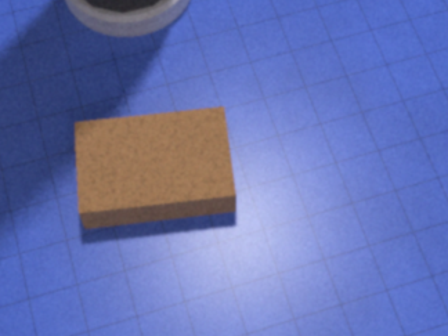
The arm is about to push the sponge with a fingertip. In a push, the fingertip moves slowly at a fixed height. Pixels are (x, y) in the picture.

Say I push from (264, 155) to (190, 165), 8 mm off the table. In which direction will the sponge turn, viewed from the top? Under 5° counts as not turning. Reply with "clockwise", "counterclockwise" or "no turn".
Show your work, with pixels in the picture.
In the picture, it goes mostly left.
The center of mass is at (155, 167).
The push's line passes through the center of mass.
Pushing left, through the center of mass, slides it with almost no turn.
Answer: no turn
